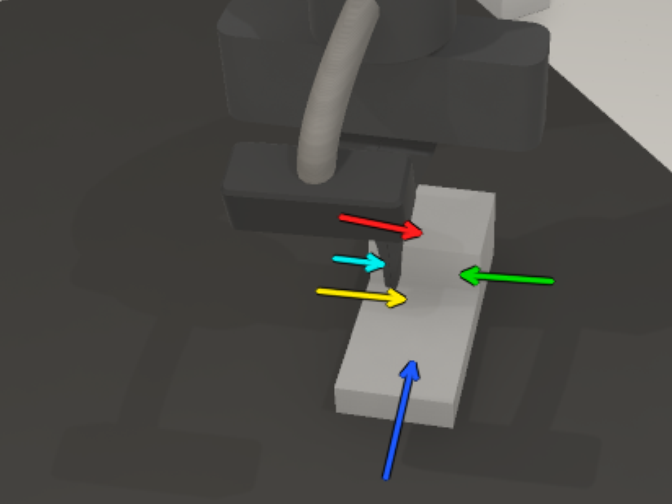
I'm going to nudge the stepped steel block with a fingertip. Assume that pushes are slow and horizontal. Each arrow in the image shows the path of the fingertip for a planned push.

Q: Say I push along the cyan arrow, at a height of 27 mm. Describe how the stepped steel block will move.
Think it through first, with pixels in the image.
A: The push goes from [334, 258] to [381, 264].
In the image, it goes mostly right.
The center of mass is at [424, 286]. Projected to the push's height, it's at [424, 270].
The push's line passes through the center of mass.
Pushing right, through the center of mass, slides it with almost no turn.
Answer: It slides along with almost no turn.
